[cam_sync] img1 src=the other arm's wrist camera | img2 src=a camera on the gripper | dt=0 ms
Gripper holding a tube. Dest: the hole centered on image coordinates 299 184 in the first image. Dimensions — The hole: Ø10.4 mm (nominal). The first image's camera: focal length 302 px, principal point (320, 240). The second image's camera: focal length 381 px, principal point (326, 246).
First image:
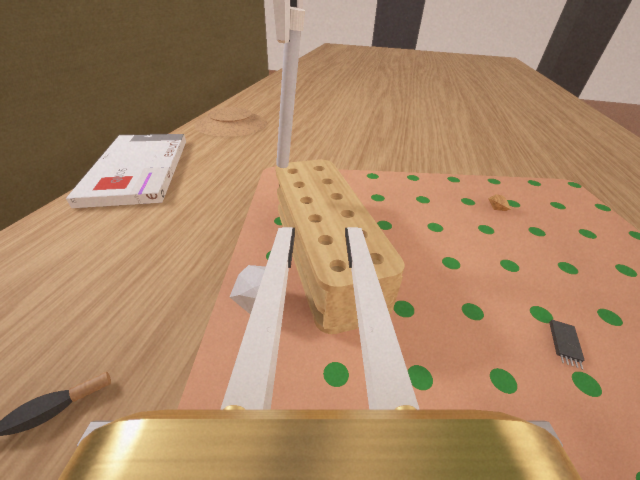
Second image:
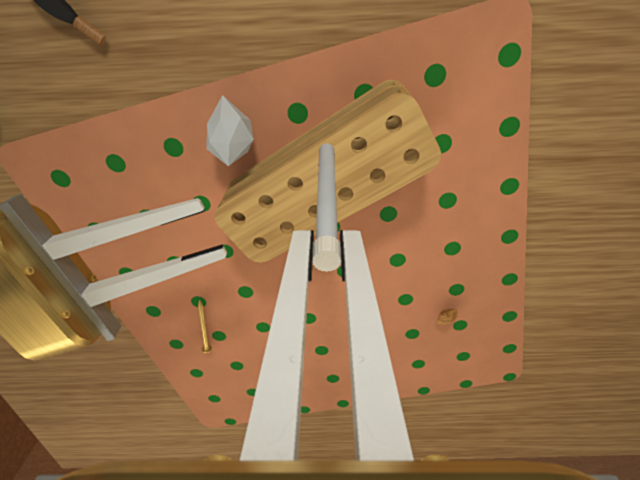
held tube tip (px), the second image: (326, 150)
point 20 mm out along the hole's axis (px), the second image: (361, 156)
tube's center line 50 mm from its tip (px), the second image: (326, 199)
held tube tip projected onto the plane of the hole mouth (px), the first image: (283, 195)
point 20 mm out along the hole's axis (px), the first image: (299, 162)
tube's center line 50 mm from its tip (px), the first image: (288, 93)
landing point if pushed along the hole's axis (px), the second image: (326, 136)

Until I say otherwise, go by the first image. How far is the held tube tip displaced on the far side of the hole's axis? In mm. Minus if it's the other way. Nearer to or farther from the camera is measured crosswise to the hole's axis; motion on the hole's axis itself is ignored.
-16.8

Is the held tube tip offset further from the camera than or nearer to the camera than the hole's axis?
nearer
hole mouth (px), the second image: (358, 145)

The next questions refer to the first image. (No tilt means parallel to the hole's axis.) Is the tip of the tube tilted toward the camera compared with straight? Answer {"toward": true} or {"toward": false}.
{"toward": false}

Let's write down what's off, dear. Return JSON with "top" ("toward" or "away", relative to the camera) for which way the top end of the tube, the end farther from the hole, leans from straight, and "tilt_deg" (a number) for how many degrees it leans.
{"top": "toward", "tilt_deg": 3}
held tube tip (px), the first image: (282, 165)
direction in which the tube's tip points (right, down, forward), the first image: [-0.15, 0.73, 0.66]
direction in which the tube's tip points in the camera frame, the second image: [0.00, -0.65, 0.76]

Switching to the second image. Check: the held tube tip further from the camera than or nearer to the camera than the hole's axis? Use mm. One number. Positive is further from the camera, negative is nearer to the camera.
-8.4

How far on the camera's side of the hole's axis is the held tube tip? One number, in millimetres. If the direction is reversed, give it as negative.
8.4

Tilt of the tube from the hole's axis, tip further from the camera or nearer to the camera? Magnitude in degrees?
nearer, 7 degrees

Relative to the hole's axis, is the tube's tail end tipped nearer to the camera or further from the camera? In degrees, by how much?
further, 7 degrees
